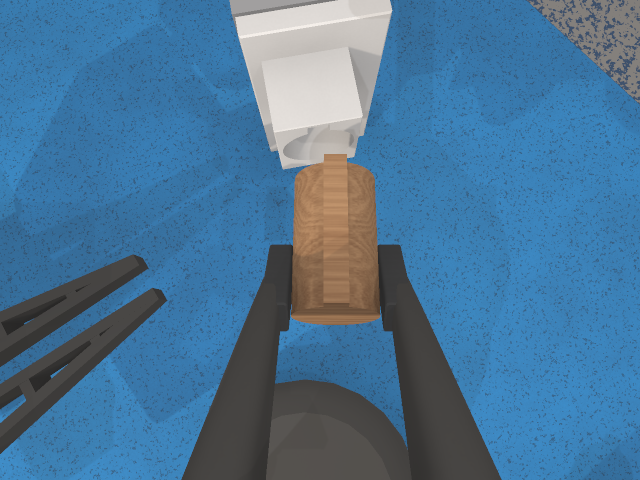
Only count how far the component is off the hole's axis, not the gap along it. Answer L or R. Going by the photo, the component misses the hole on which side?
R
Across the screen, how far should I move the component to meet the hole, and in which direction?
3.2 mm to the left
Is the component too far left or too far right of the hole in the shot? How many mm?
Right, 3.2 mm
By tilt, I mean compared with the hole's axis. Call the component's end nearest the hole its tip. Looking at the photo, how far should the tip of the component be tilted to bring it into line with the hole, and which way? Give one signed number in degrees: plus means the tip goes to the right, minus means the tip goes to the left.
-10°
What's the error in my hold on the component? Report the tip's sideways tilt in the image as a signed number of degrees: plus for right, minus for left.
10°
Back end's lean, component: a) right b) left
b
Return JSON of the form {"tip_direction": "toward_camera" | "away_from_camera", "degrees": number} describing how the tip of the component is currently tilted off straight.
{"tip_direction": "away_from_camera", "degrees": 12}
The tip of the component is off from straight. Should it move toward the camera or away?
toward
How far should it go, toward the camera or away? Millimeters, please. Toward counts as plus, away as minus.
-18.1 mm
